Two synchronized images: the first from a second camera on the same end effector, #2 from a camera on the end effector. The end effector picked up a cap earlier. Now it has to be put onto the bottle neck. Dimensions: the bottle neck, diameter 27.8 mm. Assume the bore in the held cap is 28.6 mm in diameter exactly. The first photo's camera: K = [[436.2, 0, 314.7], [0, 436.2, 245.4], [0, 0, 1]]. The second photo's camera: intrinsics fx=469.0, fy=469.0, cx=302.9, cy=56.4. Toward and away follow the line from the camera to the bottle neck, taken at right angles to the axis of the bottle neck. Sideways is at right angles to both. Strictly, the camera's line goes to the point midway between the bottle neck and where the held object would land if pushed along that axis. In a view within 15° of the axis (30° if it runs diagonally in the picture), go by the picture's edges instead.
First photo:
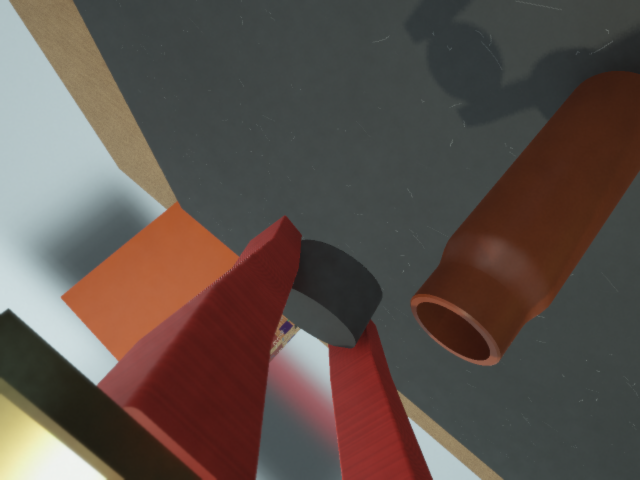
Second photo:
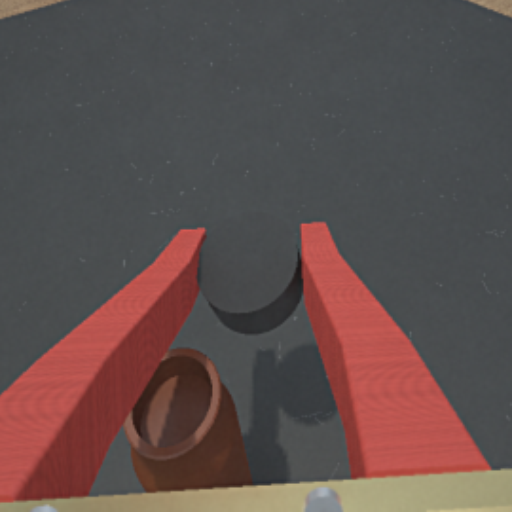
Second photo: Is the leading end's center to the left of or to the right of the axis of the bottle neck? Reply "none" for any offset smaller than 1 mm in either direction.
Right

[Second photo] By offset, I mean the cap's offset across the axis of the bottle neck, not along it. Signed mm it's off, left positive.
-32.5 mm

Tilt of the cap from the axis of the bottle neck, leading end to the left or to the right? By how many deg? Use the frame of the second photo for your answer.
9° right

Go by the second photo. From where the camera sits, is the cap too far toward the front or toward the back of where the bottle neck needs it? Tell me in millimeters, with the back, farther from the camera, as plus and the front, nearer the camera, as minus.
+23.0 mm

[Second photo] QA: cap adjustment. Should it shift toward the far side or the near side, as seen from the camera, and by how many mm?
Near side, 23.0 mm

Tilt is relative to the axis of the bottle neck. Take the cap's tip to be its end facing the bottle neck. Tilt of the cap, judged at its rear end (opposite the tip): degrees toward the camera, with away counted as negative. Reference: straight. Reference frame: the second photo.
5°
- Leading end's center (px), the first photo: (337, 273)
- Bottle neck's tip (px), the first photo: (451, 331)
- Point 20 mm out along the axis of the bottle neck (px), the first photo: (408, 388)
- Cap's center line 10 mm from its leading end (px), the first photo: (321, 297)
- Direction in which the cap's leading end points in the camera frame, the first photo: [0.52, -0.74, 0.42]
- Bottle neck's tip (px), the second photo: (172, 398)
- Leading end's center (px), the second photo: (257, 282)
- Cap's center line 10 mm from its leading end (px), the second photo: (251, 268)
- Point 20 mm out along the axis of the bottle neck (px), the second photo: (159, 365)
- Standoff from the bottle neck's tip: 2.9 mm
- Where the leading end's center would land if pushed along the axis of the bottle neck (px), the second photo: (257, 287)
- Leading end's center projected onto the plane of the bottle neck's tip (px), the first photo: (342, 267)
